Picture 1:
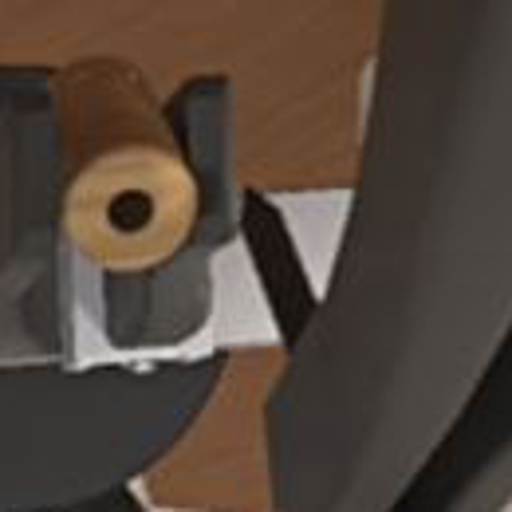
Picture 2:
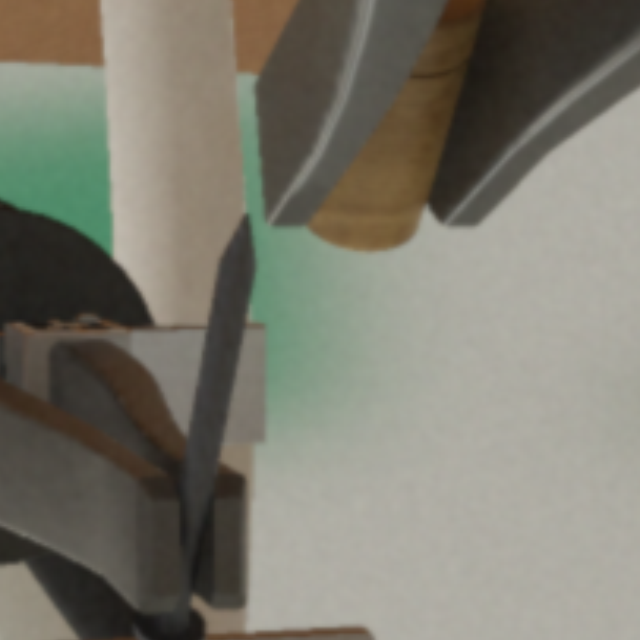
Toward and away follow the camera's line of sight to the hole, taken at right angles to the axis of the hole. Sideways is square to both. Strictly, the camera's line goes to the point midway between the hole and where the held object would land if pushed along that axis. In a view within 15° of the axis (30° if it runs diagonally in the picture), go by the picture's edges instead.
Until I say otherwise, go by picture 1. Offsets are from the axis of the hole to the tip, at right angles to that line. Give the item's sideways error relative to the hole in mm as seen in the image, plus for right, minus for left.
+9.1 mm
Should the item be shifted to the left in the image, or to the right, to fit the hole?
It should be shifted to the left.
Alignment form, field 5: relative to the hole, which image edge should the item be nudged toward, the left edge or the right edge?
Left edge
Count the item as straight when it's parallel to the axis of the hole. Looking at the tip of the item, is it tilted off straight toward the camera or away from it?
Toward
